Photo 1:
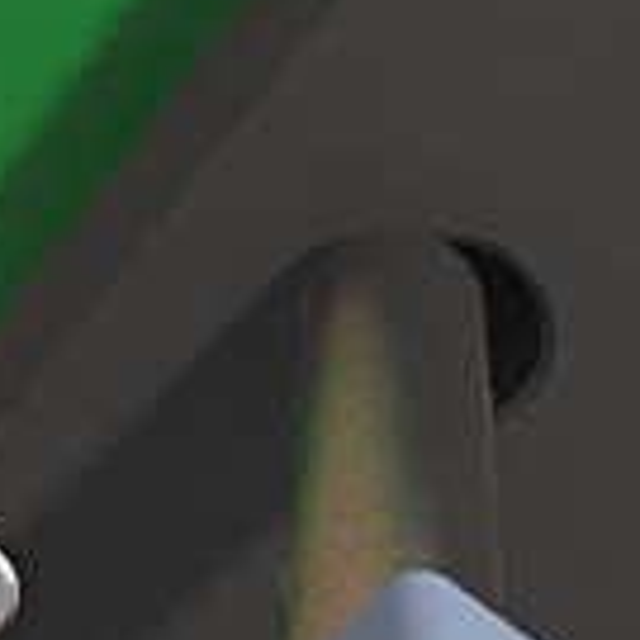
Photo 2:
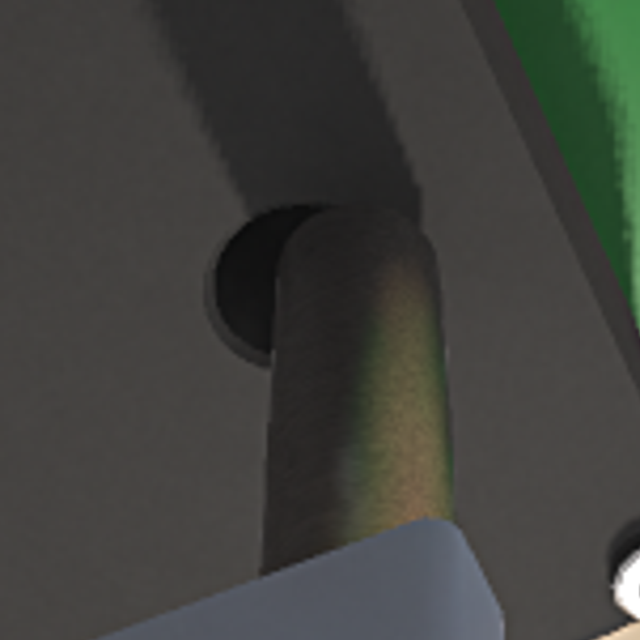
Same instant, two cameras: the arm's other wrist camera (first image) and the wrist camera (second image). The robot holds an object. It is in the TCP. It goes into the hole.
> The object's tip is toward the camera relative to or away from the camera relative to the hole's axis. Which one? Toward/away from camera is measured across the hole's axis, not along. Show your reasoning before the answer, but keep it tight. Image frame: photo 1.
Photo 1: tip at [393, 306], hole at [449, 338]
Photo 2: tip at [358, 273], hole at [298, 289]
Let g be the gap along the axis, d the offset away from photo 1's camera, and s the offset to the right in photo 1
s ≈ -3.2 mm
In photo 1 it looks -1.5 mm out along the axis: 0.37 g + 0.93 d + 0.03 s = -1.5
In photo 2 it looks -0.1 mm out along the axis: 0.5 g - 0.55 d + 0.67 s = -0.1
Solving: g = 1.7 mm, d = -2.2 mm
Answer: toward

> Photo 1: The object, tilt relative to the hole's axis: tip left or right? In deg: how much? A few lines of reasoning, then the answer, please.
Tip at [393, 306]
20 mm back along its center line: [391, 515]
If it were straight, that would be at [372, 466]
The difference has a component of 23.5 px right
At about 21.88 px/mm, that's 23.5 / 21.88 = 1.1 mm
Its back end leans asin(1.1 / 20) = 3° that way, so its tip points left
Answer: left, 3°

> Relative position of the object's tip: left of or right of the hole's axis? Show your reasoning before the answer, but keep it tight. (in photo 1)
Tip at [393, 306], hole at [449, 338]
Gap along the axis ≈ 1.7 mm
Pushed straight in, it lands at [394, 294]
Its miss has a component of 59.0 px left
Scale that way ≈ 18.56 px/mm
Offset = 59.0 / 18.56 = 3.2 mm
Answer: left

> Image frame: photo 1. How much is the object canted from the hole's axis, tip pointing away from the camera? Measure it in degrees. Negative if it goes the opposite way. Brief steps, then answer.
Tip at [393, 306]
20 mm back along its center line: [391, 515]
If it were straight, that would be at [372, 466]
The difference has a component of 49.3 px away from the camera
At about 19.94 px/mm, that's 49.3 / 19.94 = 2.5 mm
Its back end leans asin(2.5 / 20) = 7° that way, so its tip points toward the camera
Answer: -7

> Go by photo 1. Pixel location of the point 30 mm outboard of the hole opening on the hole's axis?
[432, 601]

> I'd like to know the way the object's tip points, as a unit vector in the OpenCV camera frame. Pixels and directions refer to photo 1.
[-0.01, -0.66, 0.75]

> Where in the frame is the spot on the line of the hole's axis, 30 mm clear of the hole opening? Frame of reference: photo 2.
[368, 595]

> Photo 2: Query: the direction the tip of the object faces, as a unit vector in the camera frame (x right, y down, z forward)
[-0.01, -0.66, 0.75]

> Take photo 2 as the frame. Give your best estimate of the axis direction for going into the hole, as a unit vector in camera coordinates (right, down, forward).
[-0.14, -0.66, 0.74]

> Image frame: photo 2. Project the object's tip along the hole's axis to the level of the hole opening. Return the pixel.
[354, 259]

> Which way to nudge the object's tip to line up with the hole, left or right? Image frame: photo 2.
left
